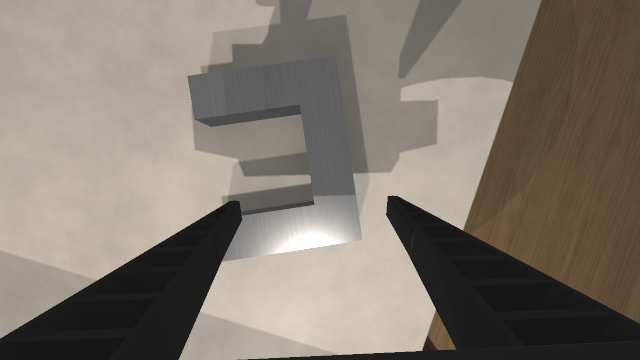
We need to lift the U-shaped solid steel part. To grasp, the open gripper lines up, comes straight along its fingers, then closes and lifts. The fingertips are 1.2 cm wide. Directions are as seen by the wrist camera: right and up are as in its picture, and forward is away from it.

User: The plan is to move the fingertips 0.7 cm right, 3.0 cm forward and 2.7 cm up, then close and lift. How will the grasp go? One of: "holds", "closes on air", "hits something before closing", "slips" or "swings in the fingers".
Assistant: closes on air
